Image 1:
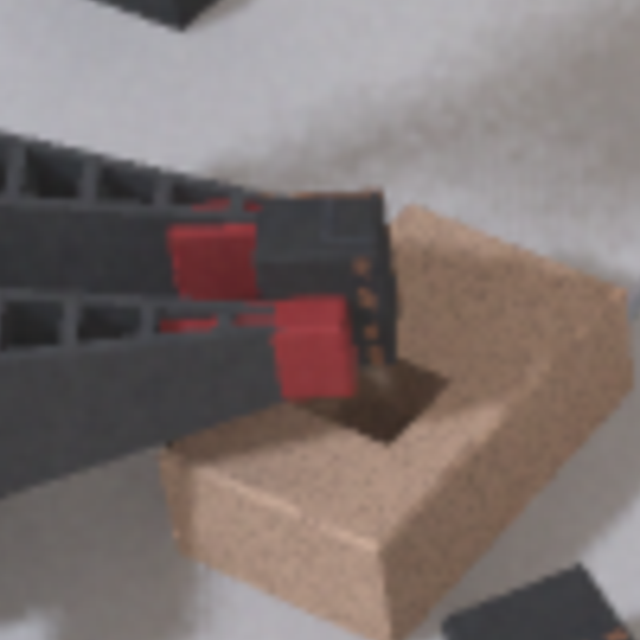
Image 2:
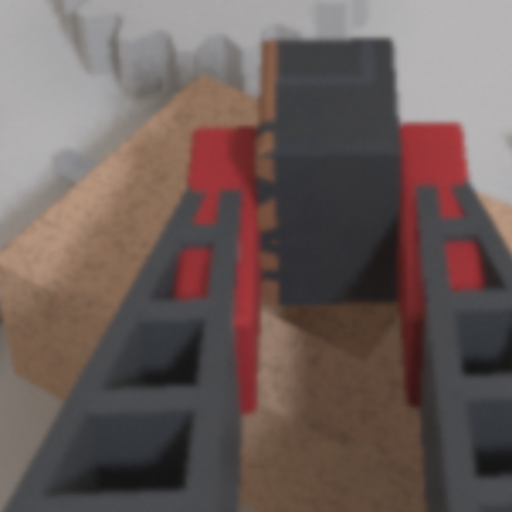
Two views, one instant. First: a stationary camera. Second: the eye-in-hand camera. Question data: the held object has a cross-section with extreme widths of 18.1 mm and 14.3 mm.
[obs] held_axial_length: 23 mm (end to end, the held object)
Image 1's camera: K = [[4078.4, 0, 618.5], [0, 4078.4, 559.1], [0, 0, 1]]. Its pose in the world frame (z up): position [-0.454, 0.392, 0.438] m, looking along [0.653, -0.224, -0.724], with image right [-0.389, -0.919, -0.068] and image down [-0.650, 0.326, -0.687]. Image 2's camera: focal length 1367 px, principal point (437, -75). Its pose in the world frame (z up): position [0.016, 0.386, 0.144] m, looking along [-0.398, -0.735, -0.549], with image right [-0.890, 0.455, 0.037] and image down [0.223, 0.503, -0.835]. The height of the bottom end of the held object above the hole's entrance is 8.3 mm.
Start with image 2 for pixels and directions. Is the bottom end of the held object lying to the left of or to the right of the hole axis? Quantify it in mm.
left, 2 mm
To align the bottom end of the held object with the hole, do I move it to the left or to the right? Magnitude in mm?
right, 2 mm
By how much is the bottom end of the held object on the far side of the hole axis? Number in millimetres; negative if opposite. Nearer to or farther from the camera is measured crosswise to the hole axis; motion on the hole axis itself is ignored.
-4
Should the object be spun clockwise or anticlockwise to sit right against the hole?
clockwise
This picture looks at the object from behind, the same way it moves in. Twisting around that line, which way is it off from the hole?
Counterclockwise.
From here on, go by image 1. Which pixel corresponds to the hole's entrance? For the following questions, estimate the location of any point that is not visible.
(367, 390)
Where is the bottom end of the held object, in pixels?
(337, 338)
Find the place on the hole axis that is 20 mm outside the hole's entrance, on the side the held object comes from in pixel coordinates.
(351, 290)
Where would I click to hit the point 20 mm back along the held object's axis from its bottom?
(320, 237)
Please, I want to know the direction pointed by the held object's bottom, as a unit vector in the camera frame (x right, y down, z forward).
[0.07, 0.69, 0.72]
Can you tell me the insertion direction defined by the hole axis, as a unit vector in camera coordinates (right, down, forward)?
[0.07, 0.69, 0.72]
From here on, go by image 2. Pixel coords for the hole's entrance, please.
(351, 273)
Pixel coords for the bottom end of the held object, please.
(329, 246)
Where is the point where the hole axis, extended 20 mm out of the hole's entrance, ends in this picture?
(351, 146)
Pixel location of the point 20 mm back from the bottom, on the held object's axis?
(328, 110)
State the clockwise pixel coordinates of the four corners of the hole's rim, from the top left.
(339, 195), (452, 246), (364, 362), (244, 302)
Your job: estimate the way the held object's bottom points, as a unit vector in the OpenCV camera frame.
[-0.04, 0.83, 0.55]
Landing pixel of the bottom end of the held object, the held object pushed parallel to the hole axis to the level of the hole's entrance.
(330, 298)
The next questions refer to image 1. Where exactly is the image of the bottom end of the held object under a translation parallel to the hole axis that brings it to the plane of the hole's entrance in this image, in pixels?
(343, 379)
